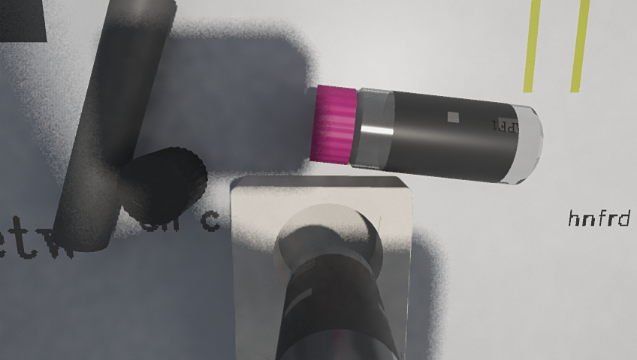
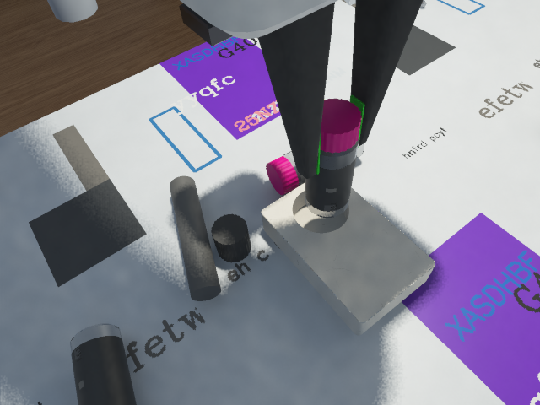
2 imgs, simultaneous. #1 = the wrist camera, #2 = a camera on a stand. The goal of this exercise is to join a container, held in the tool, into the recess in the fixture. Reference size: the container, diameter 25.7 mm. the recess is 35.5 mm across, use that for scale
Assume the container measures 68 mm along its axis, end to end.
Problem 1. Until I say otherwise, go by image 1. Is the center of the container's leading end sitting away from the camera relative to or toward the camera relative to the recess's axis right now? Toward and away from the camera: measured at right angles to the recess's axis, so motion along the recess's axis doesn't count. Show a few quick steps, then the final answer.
Image 1: leading end at [331, 283], recess at [328, 256]
Image 2: leading end at [326, 201], recess at [320, 209]
Let g be the gap along the axis, d the offset away from image 1's camera, and s the offset to the right in image 1
s ≈ 0.4 mm
In image 1 it looks 8.0 mm out along the axis: 0.37 g + 0.93 d = 8.0
In image 2 it looks 4.6 mm out along the axis: 0.58 g - 0.55 d + 0.6 s = 4.6
Solving: g = 11.4 mm, d = 4.1 mm
Answer: away
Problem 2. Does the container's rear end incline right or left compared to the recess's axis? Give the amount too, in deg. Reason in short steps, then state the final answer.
Leading end at [331, 283]
30 mm back along its center line: [335, 342]
If it were straight, that would be at [335, 341]
The difference has a component of 0.1 px left
At about 4.4 px/mm, that's 0.1 / 4.4 = 0.0 mm
Its rear end leans asin(0.0 / 30) = 0° that way
Answer: 0 degrees
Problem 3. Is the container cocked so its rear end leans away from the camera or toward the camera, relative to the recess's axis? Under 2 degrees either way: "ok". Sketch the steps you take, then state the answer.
Leading end at [331, 283]
30 mm back along its center line: [335, 342]
If it were straight, that would be at [335, 341]
The difference has a component of 1.3 px away from the camera
At about 3.97 px/mm, that's 1.3 / 3.97 = 0.3 mm
Its rear end leans asin(0.3 / 30) = 1° that way, so its leading end points toward the camera
Answer: ok
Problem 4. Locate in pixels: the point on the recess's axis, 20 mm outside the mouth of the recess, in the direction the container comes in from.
[329, 283]
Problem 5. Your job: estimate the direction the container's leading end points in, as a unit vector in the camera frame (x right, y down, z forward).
[0.00, -0.20, 0.98]
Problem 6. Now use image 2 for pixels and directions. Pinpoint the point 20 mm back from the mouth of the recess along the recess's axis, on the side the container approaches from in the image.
[321, 189]
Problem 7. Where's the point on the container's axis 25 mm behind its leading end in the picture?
[329, 175]
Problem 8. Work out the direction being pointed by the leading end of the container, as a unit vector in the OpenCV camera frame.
[0.06, 0.58, 0.81]
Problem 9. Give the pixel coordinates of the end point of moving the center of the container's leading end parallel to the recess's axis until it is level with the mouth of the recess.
[325, 212]
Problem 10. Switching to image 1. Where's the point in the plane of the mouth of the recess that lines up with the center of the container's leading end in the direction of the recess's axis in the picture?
[330, 268]
